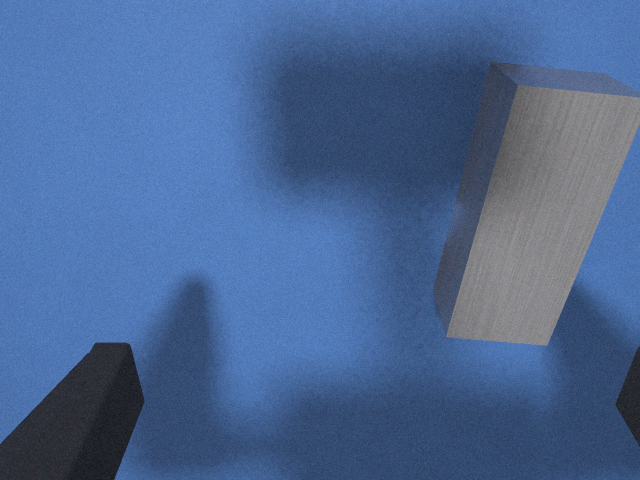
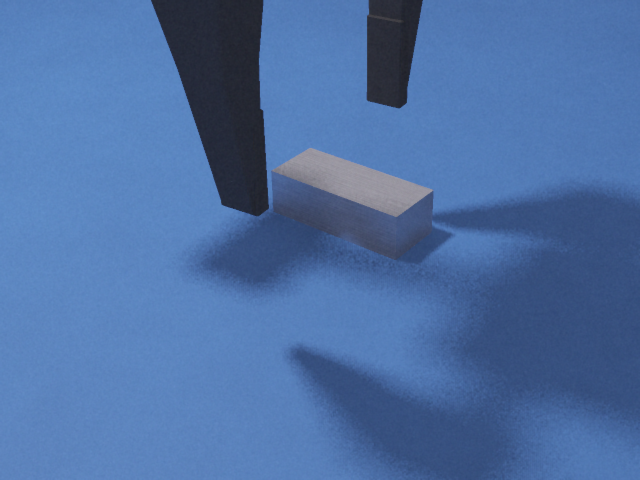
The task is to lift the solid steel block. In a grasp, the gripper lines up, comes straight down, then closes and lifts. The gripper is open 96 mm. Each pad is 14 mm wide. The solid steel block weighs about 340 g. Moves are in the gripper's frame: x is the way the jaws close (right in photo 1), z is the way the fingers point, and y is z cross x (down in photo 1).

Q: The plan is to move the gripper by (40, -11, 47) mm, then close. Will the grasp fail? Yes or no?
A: No
